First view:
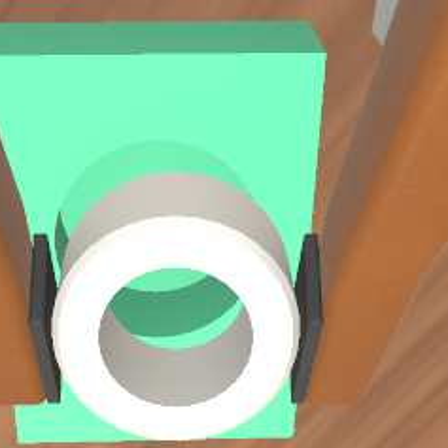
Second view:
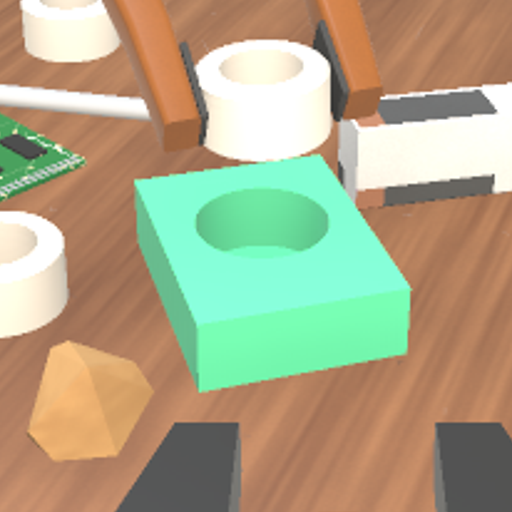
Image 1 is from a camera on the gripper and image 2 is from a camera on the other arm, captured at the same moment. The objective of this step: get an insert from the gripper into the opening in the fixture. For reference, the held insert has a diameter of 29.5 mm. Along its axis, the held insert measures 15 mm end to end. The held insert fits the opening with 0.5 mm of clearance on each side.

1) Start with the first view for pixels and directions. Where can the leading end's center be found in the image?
[175, 285]
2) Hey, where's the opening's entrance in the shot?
[158, 244]
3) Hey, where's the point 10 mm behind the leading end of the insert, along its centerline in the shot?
[175, 320]
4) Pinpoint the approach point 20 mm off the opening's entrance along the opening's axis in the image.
[163, 306]
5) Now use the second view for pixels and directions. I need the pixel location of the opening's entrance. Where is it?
[262, 221]
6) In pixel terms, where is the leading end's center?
[264, 128]
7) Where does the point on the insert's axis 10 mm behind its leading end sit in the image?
[262, 87]
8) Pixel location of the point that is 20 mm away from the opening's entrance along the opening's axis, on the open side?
[262, 143]
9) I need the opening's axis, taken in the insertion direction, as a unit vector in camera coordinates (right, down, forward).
[-0.02, 0.87, 0.50]
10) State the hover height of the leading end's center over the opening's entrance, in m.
0.022
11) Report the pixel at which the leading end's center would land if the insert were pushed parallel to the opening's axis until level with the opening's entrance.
[264, 212]
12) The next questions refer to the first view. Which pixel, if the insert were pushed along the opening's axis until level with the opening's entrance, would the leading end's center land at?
[169, 219]
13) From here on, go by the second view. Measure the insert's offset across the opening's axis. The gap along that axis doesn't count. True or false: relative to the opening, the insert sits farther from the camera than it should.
True
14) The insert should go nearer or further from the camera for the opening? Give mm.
Nearer, 4 mm.
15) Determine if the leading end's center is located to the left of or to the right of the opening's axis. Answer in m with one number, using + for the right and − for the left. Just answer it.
0.000
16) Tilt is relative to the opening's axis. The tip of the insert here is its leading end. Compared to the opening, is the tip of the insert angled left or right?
Right.
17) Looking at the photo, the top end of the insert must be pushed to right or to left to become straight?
right
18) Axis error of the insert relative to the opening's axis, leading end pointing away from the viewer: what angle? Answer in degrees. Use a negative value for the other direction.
0.4
